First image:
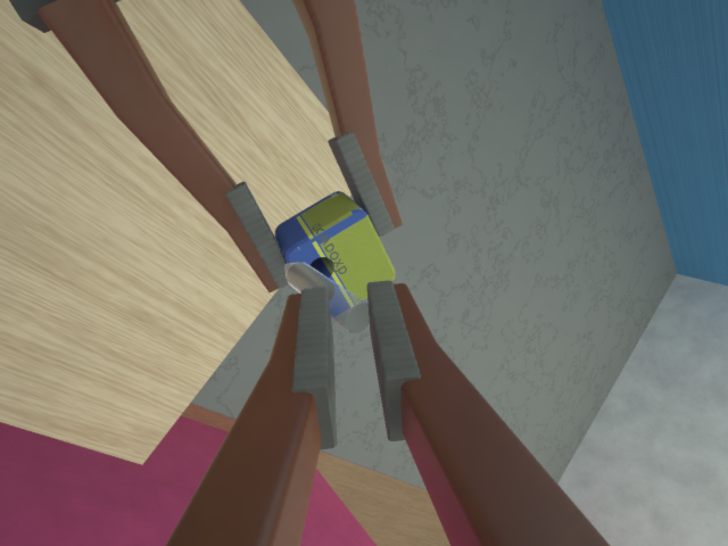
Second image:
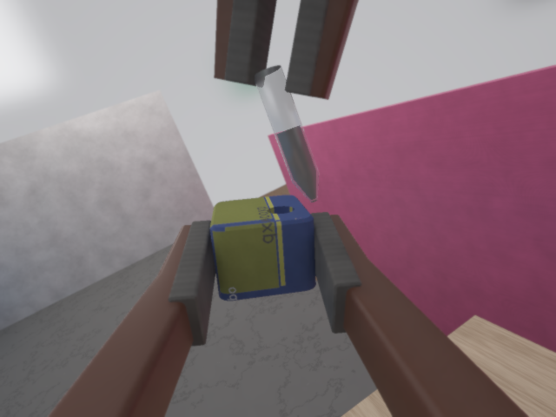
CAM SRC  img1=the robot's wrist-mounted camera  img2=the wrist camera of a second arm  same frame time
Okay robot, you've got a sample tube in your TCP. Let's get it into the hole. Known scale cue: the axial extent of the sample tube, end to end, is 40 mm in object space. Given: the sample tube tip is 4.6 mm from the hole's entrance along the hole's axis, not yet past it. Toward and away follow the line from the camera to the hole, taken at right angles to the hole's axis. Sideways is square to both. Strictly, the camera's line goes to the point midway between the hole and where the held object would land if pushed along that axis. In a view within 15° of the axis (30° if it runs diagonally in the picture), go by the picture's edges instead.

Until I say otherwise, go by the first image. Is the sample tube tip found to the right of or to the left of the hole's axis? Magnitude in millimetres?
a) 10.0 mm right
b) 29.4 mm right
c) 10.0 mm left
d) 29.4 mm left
c
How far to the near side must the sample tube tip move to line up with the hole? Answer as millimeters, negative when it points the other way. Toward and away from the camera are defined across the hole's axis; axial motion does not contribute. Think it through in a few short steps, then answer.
The first image: leading end at (287, 266), hole at (321, 269)
The second image: leading end at (314, 201), hole at (280, 209)
Let g be the gap along the axis, d the offset away from the first image's camera, and s the offset to the right in the first image
s ≈ -10.0 mm
In the first image it looks -6.5 mm out along the axis: 0.48 g + 0.87 d + 0.06 s = -6.5
In the second image it looks 2.0 mm out along the axis: 0.96 g + 0.28 d - 0.01 s = 2.0
Solving: g = 4.7 mm, d = -9.4 mm
=> -9.4
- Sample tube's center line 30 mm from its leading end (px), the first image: (338, 303)
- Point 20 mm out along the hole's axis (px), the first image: (337, 295)
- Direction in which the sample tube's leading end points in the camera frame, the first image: [-0.60, -0.35, 0.72]
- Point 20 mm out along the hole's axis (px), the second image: (276, 150)
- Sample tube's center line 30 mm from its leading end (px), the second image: (279, 105)
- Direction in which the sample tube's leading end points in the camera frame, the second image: [0.36, 0.92, 0.18]
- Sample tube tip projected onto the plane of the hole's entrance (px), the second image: (314, 215)
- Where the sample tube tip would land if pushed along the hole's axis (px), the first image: (284, 260)
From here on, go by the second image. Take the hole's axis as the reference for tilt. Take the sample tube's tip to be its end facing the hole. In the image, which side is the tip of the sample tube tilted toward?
Right
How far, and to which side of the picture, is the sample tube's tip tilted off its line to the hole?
17° to the right
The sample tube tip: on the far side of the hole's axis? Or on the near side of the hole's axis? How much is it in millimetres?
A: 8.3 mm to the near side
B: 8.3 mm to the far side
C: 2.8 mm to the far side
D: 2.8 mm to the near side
A
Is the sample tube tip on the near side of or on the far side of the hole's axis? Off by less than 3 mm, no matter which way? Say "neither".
Near side
